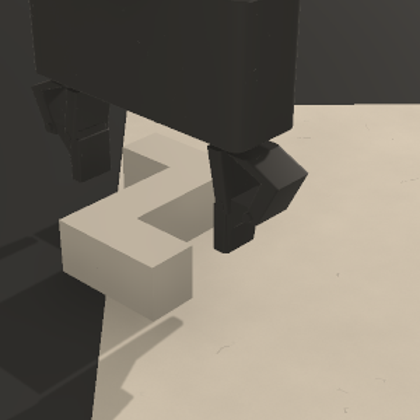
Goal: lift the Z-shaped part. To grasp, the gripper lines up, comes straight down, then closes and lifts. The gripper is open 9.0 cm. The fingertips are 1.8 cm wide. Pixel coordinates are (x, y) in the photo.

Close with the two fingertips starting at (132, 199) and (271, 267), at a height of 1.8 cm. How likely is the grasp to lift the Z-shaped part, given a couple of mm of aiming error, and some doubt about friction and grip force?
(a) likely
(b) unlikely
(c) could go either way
a
